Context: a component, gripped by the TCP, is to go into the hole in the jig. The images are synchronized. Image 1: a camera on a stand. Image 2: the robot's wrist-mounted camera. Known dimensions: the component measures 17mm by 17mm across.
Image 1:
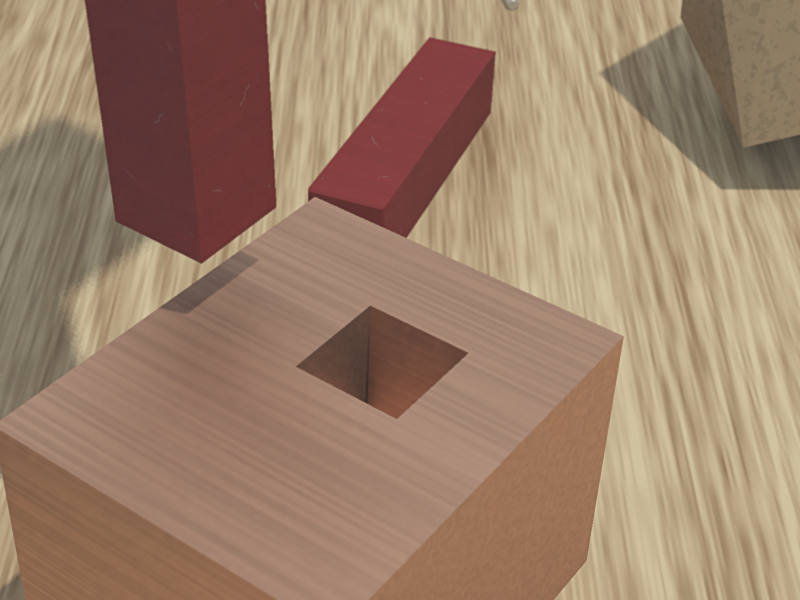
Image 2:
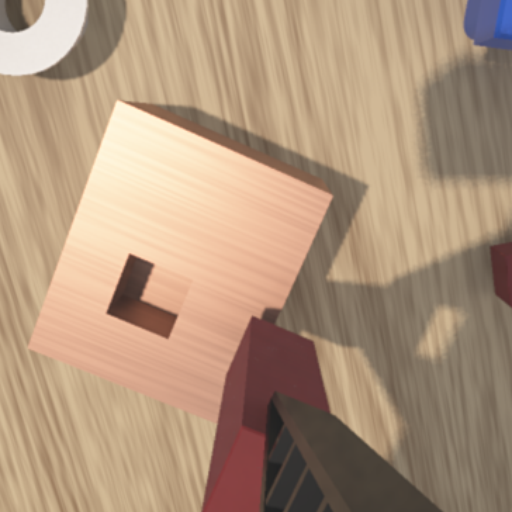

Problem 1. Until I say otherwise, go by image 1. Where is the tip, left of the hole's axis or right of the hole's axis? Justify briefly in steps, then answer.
Tip at (196, 216), hole at (382, 359)
Gap along the axis ≈ 10.4 mm
Pushed straight in, it lands at (200, 271)
Its miss has a component of 181.2 px left
Scale that way ≈ 6.73 px/mm
Offset = 181.2 / 6.73 = 26.9 mm
So: Left
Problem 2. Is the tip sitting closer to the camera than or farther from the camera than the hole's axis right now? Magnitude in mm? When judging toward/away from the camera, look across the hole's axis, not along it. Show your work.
Image 1: tip at (196, 216), hole at (382, 359)
Image 2: tip at (269, 357), hole at (149, 296)
Let g be the gap along the axis, d the offset away from image 1's camera, and s the offset to the right in image 1
s ≈ -26.9 mm
In image 1 it looks 20.5 mm out along the axis: 0.76 g + 0.65 d + 0.05 s = 20.5
In image 2 it looks 33.5 mm across the axis (right is positive): 0.8 d - 0.6 s = 33.5
Solving: g = 10.2 mm, d = 21.7 mm
So: 21.7 mm farther
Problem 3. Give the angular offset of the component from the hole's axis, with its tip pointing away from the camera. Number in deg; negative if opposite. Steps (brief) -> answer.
Tip at (196, 216)
30 mm back along its center line: (180, 40)
If it were straight, that would be at (185, 37)
The difference has a component of 3.3 px closer to the camera
At about 3.54 px/mm, that's 3.3 / 3.54 = 0.9 mm
Its tail end leans asin(0.9 / 30) = 2° that way, so its tip points farther from the camera
So: +2
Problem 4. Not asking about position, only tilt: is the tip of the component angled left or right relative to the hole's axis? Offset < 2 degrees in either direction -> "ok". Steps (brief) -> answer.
Tip at (196, 216)
30 mm back along its center line: (180, 40)
If it were straight, that would be at (185, 37)
The difference has a component of 5.5 px left
At about 7.36 px/mm, that's 5.5 / 7.36 = 0.7 mm
Its tail end leans asin(0.7 / 30) = 1° that way, so its tip points right
So: ok
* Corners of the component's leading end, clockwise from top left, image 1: (115, 223), (192, 170), (276, 209), (201, 266)
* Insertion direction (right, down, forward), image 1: [-0.03, 0.78, 0.62]
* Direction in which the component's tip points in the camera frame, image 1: [-0.01, 0.76, 0.64]
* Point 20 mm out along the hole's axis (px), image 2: (134, 317)
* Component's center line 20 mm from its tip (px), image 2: (269, 383)
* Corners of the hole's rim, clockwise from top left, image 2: (129, 252), (193, 279), (168, 339), (105, 313)
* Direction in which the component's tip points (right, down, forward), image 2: [-0.01, -0.22, 0.97]
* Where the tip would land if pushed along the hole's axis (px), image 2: (270, 344)
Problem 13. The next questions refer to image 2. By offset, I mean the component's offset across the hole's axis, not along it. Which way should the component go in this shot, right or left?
It should go left.
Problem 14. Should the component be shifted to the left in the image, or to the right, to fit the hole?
It should be shifted to the left.
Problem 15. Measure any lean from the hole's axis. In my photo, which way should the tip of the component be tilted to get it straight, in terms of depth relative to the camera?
Toward the camera
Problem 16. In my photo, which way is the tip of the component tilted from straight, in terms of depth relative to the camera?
Away from the camera
